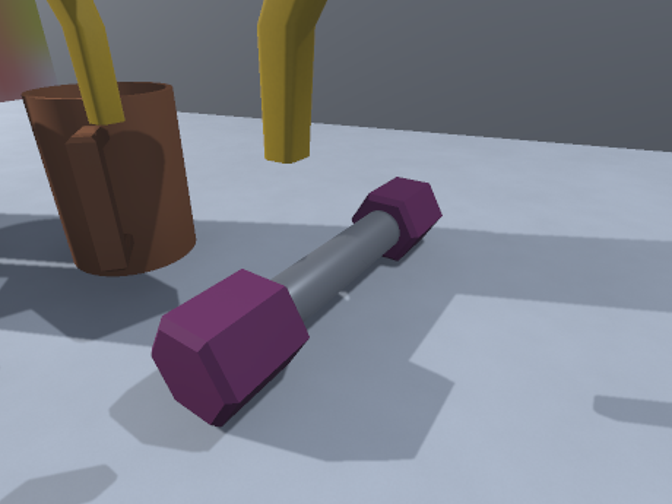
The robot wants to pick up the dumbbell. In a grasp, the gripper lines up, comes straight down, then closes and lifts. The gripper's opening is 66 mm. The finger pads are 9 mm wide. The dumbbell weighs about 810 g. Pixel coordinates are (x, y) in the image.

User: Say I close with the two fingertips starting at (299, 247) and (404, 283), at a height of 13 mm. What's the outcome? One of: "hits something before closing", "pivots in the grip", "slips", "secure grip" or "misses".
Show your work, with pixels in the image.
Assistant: Way in: clear.
The fingers overlap it by 18 mm from their tips.
Width at the pads: 23 mm
Once gripped, the pads press on it head-on.
Weight: about 810 g
Center of mass: (335, 264), 12 mm horizontally from the middle of where it's gripped
The pads can hold that.
Answer: secure grip
